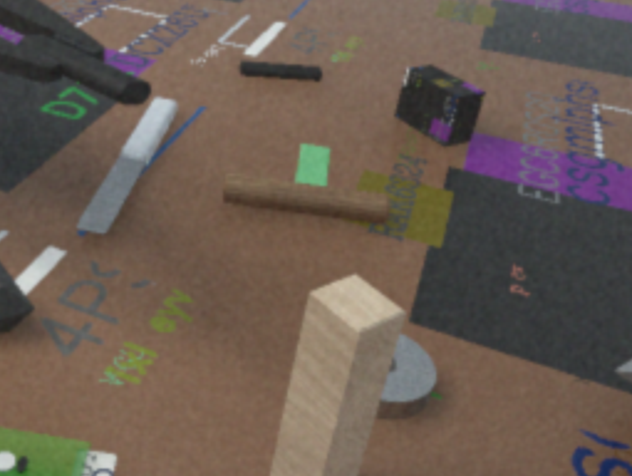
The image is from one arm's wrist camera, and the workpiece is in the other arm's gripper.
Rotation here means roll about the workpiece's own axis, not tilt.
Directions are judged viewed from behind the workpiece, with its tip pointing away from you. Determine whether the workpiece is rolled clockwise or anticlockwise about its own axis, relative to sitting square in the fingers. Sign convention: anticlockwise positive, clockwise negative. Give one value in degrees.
14
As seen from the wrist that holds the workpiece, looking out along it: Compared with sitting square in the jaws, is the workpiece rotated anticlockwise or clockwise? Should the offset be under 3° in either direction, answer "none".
Anticlockwise
